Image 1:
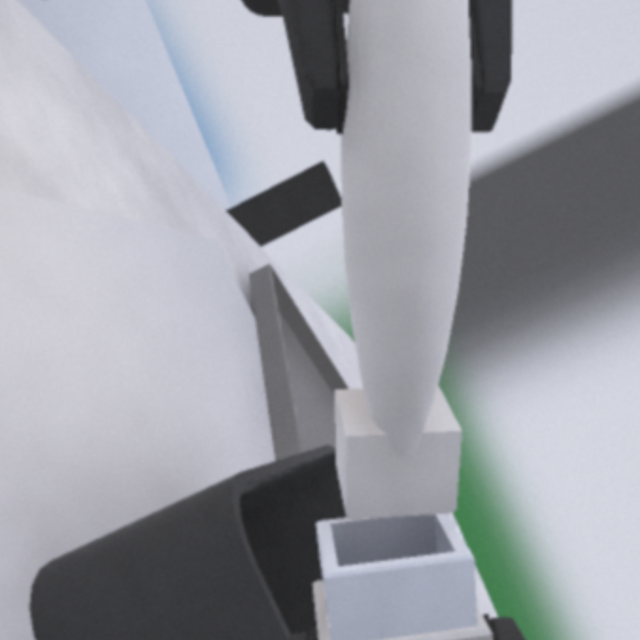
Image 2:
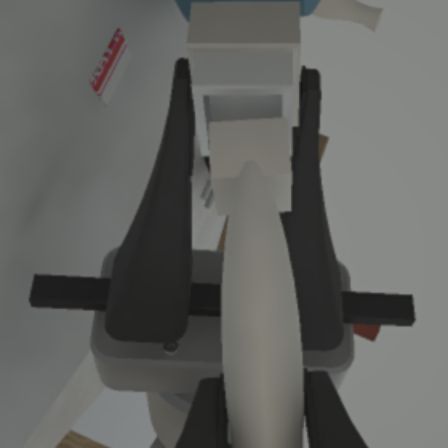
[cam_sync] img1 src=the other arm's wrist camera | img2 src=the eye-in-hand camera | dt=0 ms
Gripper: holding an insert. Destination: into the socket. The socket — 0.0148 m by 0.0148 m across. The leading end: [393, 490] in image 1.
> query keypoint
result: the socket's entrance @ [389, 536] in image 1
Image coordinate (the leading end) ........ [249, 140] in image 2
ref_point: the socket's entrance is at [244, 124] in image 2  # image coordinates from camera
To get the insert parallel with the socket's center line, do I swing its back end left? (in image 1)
yes
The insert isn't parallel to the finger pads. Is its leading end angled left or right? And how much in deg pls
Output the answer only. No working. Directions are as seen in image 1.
0°
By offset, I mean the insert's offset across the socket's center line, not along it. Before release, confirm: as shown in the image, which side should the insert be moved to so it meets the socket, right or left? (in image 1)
Left
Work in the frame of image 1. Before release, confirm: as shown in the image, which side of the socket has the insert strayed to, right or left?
Right
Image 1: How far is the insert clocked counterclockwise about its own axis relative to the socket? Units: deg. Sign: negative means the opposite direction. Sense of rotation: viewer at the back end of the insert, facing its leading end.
1
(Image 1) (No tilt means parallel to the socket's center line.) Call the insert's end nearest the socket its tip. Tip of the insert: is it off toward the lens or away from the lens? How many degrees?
Away from the lens, 11°
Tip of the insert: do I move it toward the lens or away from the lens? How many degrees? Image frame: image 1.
Toward the lens, 11°
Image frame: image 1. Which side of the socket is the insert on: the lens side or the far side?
the far side
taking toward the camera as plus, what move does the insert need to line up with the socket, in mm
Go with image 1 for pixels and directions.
+1.8 mm
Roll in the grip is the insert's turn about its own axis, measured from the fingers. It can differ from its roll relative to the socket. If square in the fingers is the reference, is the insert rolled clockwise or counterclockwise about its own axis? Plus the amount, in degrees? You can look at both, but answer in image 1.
counterclockwise, 1°
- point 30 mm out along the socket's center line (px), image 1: [370, 309]
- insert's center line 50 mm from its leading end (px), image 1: [404, 72]
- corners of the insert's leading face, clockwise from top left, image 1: [338, 469], [432, 464], [452, 513], [349, 519]
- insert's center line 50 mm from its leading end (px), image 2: [265, 408]
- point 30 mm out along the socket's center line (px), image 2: [238, 250]
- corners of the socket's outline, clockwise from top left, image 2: [202, 94], [282, 94], [282, 151], [209, 151]
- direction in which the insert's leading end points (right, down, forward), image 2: [-0.07, -0.91, 0.40]
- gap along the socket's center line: 5.9 mm
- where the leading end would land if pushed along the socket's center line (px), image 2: [250, 117]
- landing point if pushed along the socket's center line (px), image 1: [396, 531]
